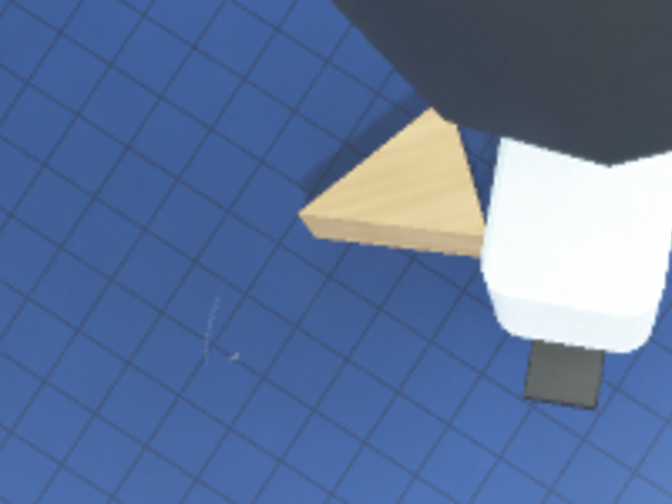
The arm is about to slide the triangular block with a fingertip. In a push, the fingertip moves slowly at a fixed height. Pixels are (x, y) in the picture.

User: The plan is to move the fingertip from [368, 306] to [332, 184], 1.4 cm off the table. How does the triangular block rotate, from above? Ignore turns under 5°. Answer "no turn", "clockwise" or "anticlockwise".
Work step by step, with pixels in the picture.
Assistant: In the picture, it goes mostly up.
The center of mass is at [416, 194].
The push's line passes left of the center of mass.
Pushing up, left of the center of mass, turns it clockwise.
Answer: clockwise
